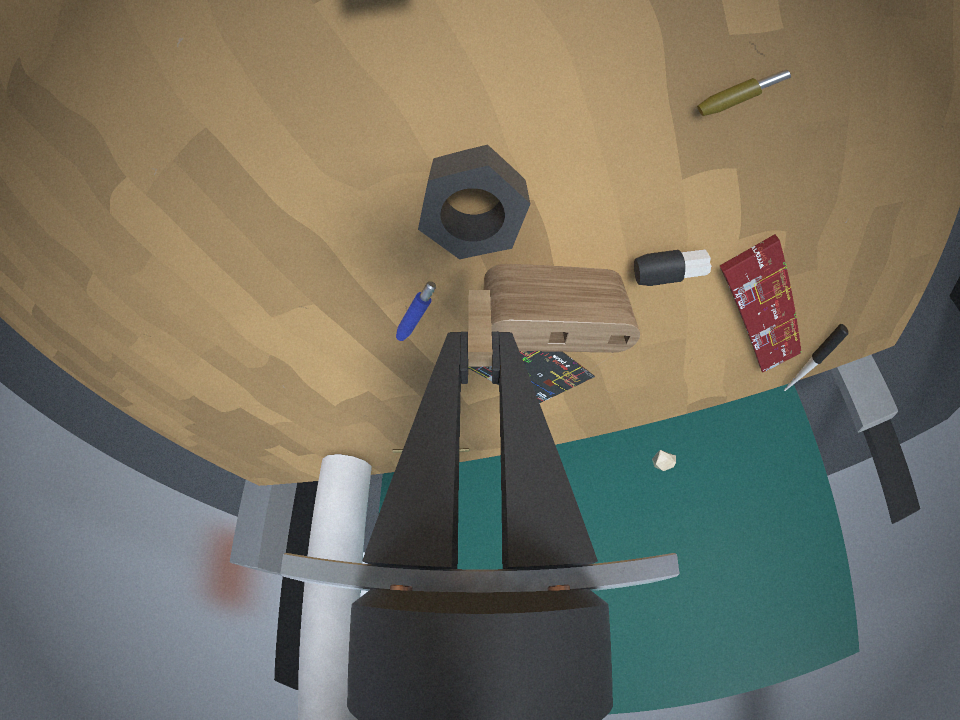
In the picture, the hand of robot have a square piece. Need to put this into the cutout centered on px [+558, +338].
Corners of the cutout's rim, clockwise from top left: (551, 332), (568, 332), (564, 343), (548, 343)
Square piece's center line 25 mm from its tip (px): (480, 353)
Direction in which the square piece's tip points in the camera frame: [-0.01, -0.80, 0.60]
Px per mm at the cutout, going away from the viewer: 1.4
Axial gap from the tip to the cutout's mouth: 11.8 mm
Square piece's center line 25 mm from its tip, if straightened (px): (479, 354)
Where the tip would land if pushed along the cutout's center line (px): (479, 275)

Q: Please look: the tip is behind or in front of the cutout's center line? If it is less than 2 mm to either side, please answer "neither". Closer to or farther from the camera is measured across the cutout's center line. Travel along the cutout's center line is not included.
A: In front

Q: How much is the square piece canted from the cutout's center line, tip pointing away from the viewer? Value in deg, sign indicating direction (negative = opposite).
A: 1

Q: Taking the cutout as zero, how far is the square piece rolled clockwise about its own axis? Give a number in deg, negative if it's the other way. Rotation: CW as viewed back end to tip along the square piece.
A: -2
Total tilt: 1 degree
